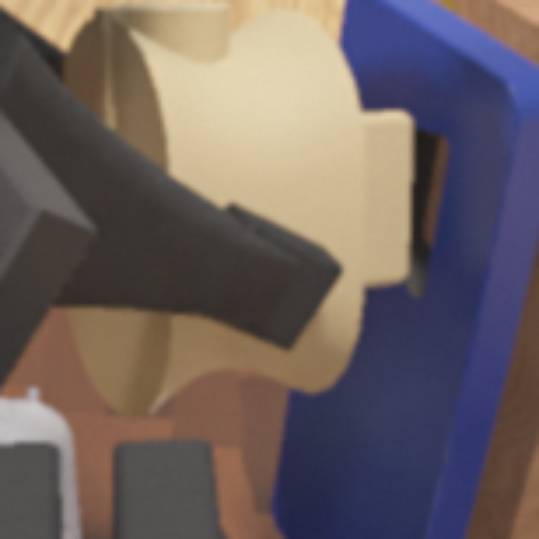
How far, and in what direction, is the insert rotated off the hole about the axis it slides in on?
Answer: 16 degrees counterclockwise

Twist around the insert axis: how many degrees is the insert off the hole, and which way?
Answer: 16°, counterclockwise

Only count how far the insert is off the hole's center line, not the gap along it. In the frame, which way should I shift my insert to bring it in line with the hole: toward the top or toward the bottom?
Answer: bottom

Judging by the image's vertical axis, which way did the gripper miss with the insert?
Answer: Up

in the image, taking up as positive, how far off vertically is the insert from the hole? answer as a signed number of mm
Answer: +2.0 mm
